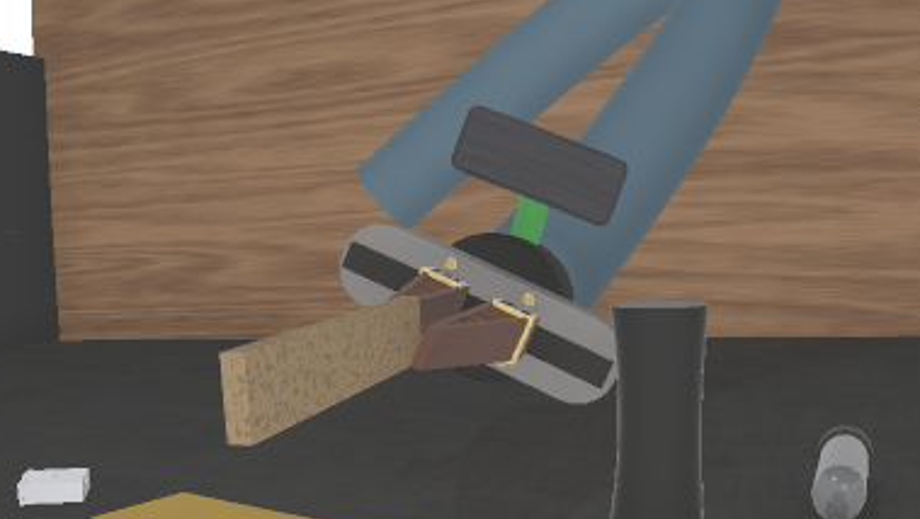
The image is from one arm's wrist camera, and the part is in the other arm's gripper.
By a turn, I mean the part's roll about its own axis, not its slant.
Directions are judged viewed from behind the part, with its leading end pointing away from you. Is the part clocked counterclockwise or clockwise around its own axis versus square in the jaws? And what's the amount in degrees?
26 deg clockwise

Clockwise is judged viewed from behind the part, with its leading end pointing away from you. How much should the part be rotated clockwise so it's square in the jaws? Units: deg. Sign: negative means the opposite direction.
-26

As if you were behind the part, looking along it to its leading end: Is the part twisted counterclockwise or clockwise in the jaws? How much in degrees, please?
26 deg clockwise

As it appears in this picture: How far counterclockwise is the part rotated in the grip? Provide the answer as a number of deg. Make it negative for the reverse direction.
26
